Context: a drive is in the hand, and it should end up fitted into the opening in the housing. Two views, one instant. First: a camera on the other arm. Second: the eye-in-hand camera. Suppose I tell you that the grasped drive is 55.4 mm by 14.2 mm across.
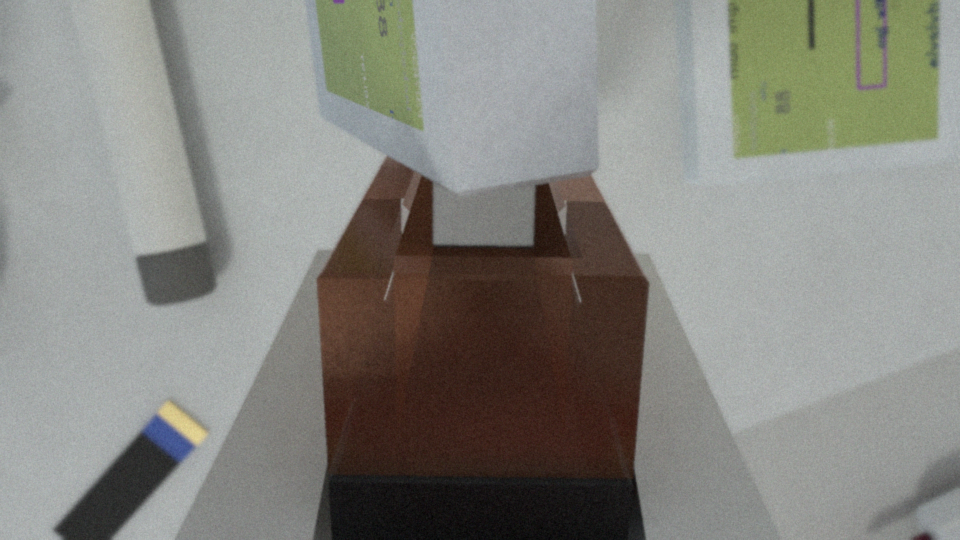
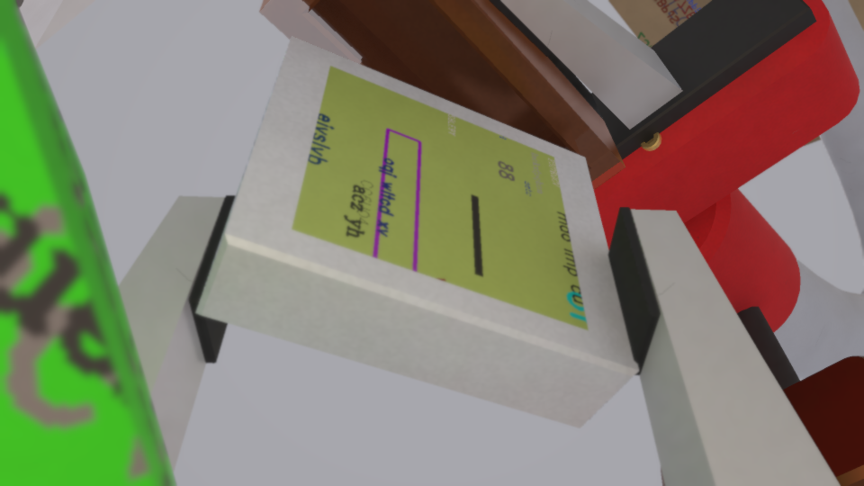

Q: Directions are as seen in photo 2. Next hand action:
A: Swing the drive's back end 4° right and 2° closer to the camera, pivoting on its leading end. Twist it 23° clockwise, as seen from its back end. Move the drive 5.7 mm right and 3.4 mm closer to the camera. Then push it straight in.

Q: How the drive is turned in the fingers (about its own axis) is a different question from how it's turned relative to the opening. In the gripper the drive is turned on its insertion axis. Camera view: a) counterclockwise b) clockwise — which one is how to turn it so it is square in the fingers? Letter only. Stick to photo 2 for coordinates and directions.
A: a

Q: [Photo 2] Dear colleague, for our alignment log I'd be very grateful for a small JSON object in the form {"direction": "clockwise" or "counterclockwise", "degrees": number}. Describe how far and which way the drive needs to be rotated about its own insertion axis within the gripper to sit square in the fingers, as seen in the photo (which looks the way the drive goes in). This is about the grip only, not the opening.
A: {"direction": "counterclockwise", "degrees": 23}
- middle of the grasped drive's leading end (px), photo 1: (428, 142)
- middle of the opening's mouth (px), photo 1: (484, 179)
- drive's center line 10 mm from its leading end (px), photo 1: (421, 56)
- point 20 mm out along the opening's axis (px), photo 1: (486, 3)
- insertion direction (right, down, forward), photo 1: [-0.01, 0.94, 0.33]
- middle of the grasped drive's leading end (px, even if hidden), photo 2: (429, 129)
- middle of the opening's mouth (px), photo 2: (457, 97)
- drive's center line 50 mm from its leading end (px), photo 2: (424, 343)
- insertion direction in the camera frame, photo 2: [-0.05, -0.62, 0.79]
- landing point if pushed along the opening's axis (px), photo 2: (428, 118)
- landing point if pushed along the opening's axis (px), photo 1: (429, 177)
